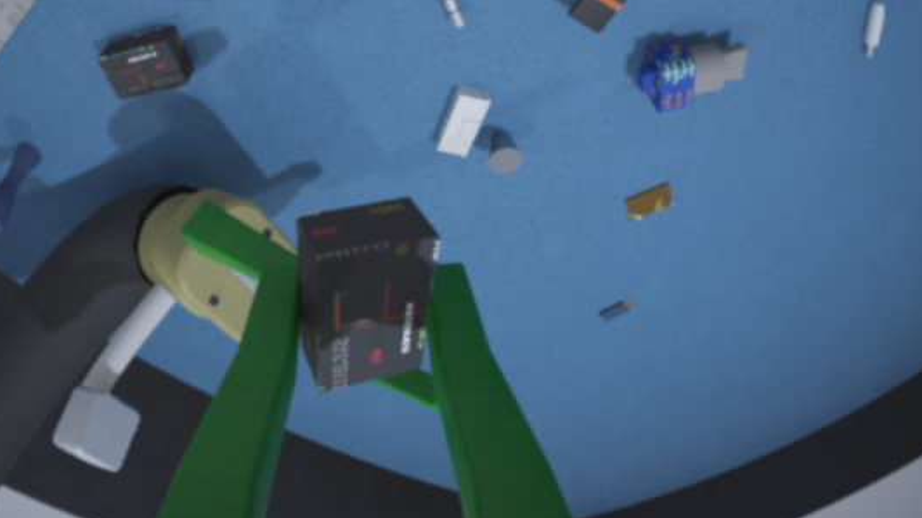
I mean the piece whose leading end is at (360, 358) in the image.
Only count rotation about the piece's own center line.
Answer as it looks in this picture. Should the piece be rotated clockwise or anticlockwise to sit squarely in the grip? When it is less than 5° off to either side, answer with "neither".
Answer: Clockwise
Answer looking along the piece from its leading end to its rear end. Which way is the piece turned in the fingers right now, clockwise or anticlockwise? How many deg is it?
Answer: 20° clockwise
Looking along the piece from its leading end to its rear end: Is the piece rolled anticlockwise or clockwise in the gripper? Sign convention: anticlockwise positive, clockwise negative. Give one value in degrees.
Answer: -20
